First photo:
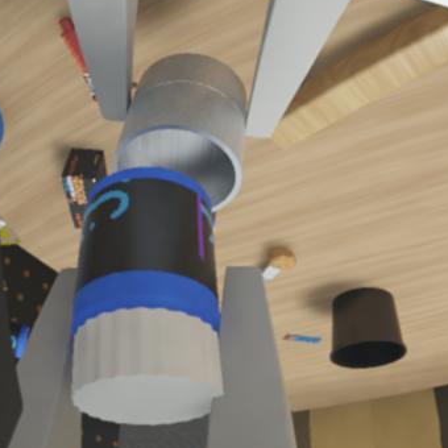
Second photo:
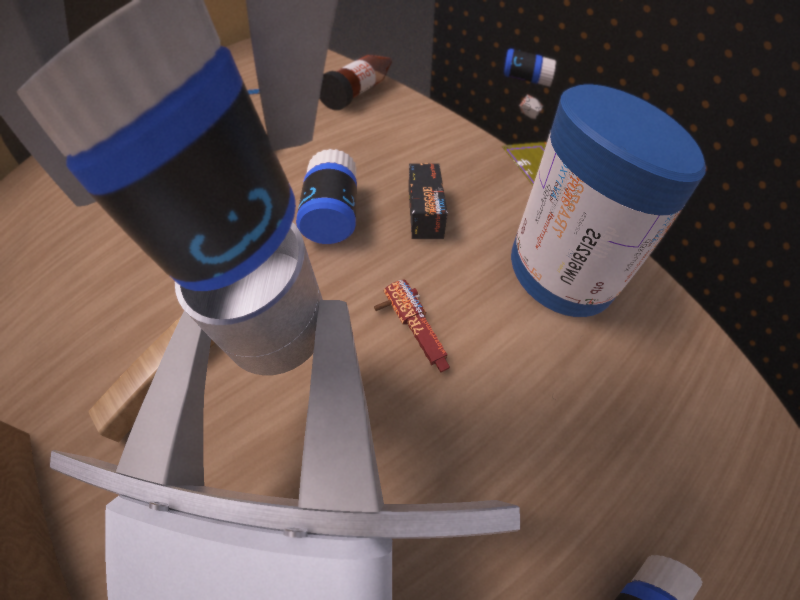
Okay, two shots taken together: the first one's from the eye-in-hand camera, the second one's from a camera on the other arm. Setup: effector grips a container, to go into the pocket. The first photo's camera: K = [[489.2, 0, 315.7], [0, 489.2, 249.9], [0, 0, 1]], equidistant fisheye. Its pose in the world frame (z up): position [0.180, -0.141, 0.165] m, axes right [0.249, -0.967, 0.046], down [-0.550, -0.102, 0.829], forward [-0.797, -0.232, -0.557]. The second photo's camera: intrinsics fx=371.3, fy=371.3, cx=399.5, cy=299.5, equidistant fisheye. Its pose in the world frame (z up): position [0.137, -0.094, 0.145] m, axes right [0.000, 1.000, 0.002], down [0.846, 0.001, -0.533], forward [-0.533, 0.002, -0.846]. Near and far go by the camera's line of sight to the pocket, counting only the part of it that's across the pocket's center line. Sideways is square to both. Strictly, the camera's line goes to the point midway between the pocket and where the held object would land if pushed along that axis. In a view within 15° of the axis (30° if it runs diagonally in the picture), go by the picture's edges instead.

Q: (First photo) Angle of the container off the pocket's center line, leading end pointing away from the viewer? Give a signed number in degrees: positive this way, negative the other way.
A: 2.7
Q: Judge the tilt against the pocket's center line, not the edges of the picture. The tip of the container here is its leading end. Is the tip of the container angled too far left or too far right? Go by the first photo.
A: Too far left
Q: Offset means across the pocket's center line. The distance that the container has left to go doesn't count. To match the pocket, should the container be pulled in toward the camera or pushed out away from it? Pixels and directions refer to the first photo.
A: Pushed out
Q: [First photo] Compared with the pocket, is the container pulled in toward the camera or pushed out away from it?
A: Pulled in
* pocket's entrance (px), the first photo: (176, 175)
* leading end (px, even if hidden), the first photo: (148, 206)
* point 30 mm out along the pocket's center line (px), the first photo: (159, 276)
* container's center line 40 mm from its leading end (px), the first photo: (147, 369)
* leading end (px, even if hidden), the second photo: (231, 232)
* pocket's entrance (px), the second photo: (236, 261)
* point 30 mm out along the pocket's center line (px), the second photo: (184, 161)
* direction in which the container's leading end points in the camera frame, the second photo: [0.12, 0.48, 0.87]
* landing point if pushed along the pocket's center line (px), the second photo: (251, 271)
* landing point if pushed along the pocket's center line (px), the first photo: (157, 164)
